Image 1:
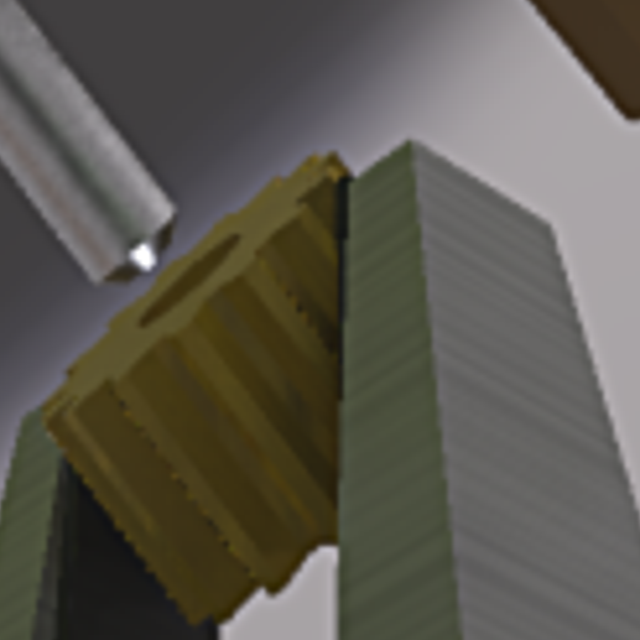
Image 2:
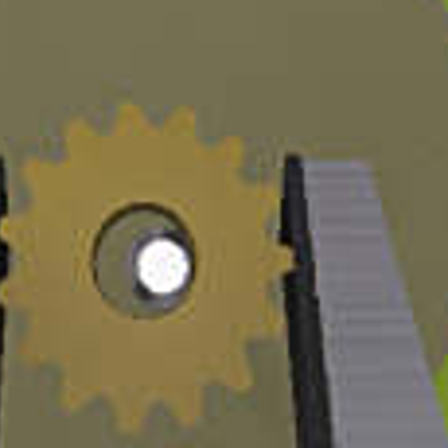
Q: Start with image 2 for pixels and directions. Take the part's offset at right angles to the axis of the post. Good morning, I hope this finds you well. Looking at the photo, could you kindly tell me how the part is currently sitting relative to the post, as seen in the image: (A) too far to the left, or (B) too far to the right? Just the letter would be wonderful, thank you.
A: A
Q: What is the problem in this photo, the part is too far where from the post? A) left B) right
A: A
